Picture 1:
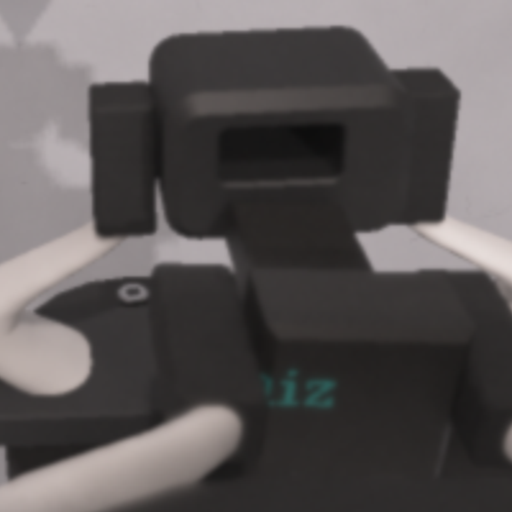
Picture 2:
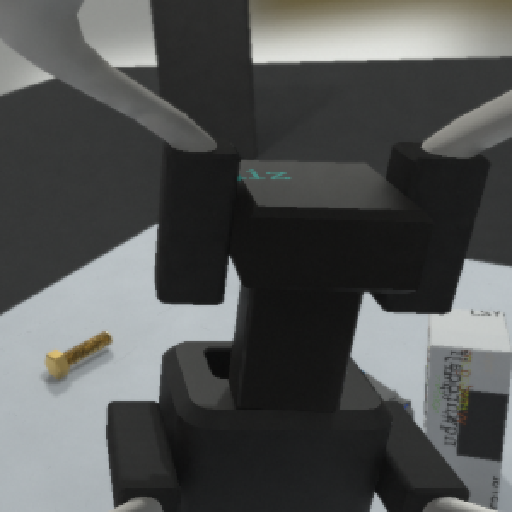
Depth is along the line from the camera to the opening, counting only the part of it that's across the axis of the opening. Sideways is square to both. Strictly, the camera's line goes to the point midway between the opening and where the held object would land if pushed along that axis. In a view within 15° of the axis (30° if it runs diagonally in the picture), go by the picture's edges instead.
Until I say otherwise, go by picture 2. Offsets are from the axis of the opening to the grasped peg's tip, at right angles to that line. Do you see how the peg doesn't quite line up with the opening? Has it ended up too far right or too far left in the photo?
It's ended up too far right.
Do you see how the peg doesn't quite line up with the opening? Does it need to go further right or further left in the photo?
It needs to go further left.
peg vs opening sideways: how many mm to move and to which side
3.9 mm, left
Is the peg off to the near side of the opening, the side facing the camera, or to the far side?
near
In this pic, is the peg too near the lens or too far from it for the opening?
Too near
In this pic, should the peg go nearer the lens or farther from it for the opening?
Farther
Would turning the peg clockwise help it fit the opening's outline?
No.
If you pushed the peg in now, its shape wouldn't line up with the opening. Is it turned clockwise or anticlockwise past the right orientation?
It's turned clockwise past it.
